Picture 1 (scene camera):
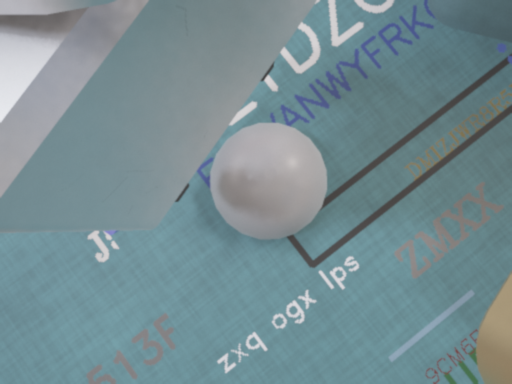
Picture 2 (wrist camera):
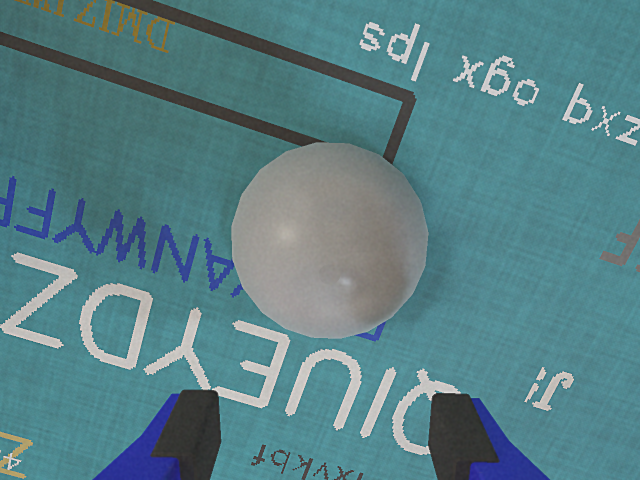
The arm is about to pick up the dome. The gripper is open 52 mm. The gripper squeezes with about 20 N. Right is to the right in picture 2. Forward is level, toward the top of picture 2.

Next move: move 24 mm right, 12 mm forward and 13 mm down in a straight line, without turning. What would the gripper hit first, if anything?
Nothing
